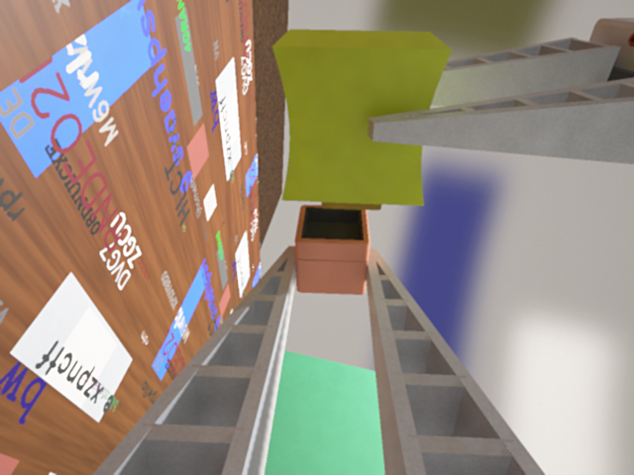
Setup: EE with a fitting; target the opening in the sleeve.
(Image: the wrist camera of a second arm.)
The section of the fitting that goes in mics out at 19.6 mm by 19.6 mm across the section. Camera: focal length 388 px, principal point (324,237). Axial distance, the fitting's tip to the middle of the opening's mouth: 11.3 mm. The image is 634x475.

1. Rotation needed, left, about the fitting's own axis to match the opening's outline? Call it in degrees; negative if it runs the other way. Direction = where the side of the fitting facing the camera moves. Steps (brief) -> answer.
Across its tip, its midline runs from (324,194) to (377,196)
Matched to the opening, that would run from (324,195) to (377,196)
So it's rolled about 1° left
Answer: -1
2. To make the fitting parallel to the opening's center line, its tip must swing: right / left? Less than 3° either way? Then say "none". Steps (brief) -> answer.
Tip at (351,195)
30 mm back along its center line: (356,109)
If it were straight, that would be at (356,109)
The difference has a component of 0.5 px left
At about 3.27 px/mm, that's 0.5 / 3.27 = 0.2 mm
Its rear end leans asin(0.2 / 30) = 0° that way
Answer: none
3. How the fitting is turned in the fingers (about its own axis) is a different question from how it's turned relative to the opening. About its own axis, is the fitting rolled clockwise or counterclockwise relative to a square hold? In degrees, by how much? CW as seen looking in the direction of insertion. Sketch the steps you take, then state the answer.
Across its tip, its midline runs from (324,194) to (377,196)
Square in the fingers, that would run from (325,198) to (376,193)
So it's rolled about 16° clockwise
Answer: clockwise, 16°
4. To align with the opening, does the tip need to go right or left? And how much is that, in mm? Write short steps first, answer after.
Tip at (351,195), opening at (332,222)
Gap along the axis ≈ 11.3 mm
Pushed straight in, it lands at (349,222)
Its miss has a component of 16.7 px right
Scale that way ≈ 2.73 px/mm
Offset = 16.7 / 2.73 = 6.1 mm
Answer: left, 6.1 mm
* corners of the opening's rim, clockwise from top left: (307,207), (359,209), (361,238), (303,237)
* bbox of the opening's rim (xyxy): [303, 207, 361, 238]
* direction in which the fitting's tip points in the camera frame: [-0.01, 0.82, 0.57]
